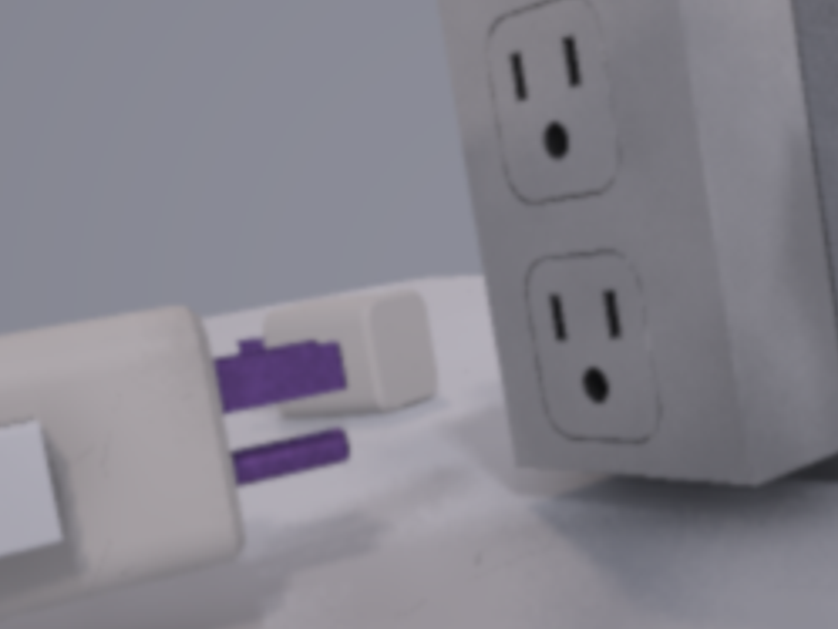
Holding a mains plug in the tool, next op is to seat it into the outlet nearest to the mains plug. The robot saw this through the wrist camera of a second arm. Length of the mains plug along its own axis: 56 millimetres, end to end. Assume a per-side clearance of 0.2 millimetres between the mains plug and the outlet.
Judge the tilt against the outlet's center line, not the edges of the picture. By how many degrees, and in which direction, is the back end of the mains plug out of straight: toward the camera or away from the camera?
17°, away from the camera
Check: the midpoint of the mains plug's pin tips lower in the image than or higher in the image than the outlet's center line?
Higher
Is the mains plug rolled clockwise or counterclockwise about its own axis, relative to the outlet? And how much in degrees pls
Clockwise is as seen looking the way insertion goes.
1 degree counterclockwise
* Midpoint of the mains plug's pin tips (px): (338, 400)
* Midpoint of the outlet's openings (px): (589, 348)
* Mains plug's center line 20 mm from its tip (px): (185, 433)
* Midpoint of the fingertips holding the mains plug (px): (43, 461)
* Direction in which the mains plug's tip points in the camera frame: [0.90, -0.18, 0.40]
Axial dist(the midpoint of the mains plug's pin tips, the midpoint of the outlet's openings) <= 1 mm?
No
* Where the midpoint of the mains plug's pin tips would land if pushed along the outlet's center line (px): (587, 336)
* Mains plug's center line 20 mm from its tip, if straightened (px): (199, 436)
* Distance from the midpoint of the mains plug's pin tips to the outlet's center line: 2.0 mm
